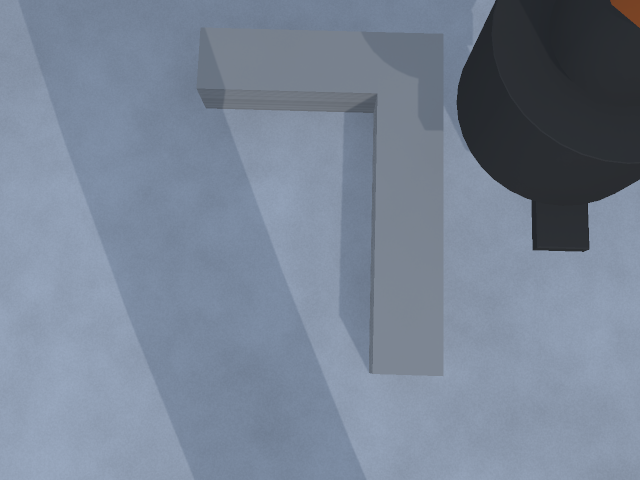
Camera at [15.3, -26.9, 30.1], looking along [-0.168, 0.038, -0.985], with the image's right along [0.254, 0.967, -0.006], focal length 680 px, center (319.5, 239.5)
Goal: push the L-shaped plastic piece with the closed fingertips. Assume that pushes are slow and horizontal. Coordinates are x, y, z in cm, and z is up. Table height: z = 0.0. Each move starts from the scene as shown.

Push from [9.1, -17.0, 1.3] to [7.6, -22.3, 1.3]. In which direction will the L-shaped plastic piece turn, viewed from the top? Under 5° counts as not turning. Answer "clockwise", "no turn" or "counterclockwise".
no turn

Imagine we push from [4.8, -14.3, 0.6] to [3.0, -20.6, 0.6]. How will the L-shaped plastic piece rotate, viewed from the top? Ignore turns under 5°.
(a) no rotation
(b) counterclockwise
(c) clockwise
b

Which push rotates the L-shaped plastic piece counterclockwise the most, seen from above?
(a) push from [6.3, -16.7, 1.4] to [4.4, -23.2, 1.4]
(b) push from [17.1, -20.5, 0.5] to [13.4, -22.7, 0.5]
(a)

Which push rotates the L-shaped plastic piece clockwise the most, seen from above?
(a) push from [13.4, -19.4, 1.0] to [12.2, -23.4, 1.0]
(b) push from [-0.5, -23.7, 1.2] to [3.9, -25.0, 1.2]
(a)
